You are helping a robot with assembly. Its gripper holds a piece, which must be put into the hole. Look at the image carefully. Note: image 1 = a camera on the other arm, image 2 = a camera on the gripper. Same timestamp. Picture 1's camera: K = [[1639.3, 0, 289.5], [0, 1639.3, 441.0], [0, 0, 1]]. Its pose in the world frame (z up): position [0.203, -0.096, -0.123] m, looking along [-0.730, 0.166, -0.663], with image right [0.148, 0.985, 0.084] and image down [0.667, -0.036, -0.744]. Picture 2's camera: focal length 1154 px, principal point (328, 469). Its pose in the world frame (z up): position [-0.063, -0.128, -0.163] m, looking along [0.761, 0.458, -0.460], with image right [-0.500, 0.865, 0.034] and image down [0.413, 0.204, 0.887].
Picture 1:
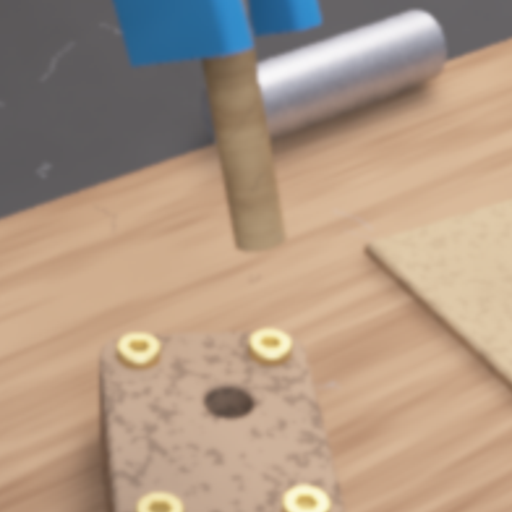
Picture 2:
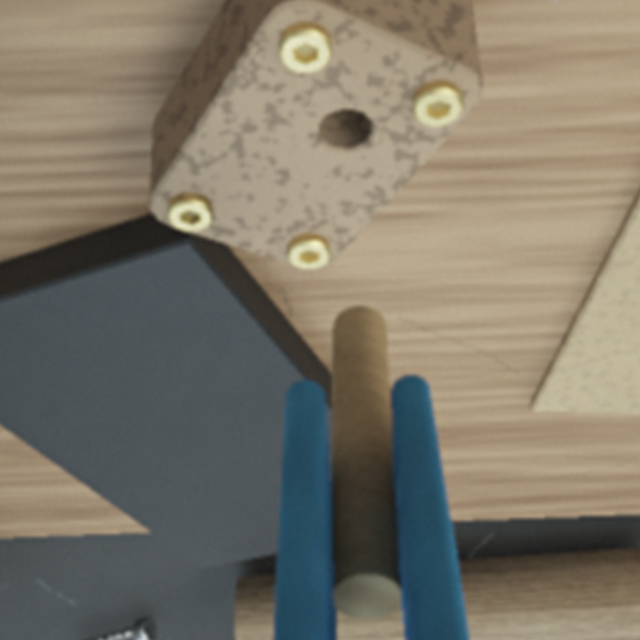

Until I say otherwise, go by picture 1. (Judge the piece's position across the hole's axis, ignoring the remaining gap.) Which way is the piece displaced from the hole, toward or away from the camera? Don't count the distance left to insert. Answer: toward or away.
toward
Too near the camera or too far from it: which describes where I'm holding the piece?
Too near the camera.
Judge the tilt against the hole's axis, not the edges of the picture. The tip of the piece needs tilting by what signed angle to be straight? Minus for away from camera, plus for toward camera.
-14°
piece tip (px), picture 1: (260, 242)
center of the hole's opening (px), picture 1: (228, 400)
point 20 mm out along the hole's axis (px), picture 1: (238, 284)
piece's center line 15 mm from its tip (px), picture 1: (240, 128)
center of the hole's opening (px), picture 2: (346, 131)
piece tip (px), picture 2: (359, 327)
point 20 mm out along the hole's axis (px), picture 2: (352, 255)
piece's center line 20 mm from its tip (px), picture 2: (362, 438)
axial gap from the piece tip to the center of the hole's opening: 28.4 mm
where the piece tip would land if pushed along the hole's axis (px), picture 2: (349, 148)
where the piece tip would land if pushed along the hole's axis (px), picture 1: (245, 411)
